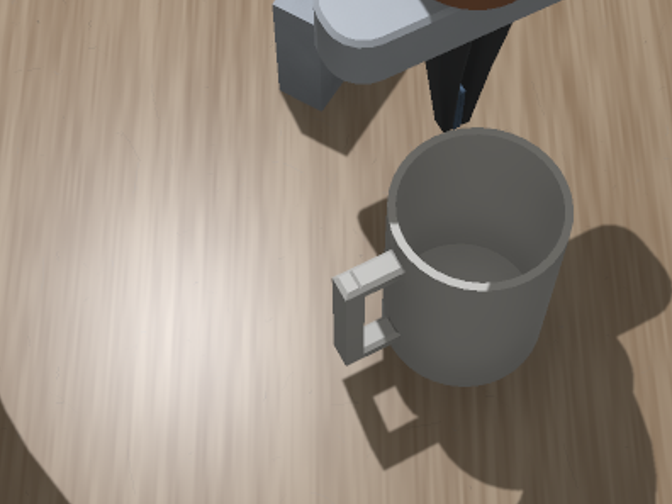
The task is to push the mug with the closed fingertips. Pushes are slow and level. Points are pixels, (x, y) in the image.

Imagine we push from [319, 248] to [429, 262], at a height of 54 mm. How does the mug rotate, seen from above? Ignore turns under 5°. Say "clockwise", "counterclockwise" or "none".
none

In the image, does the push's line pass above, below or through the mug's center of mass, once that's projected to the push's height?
Through it

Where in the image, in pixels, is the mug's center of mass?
[457, 275]

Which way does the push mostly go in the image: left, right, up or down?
right
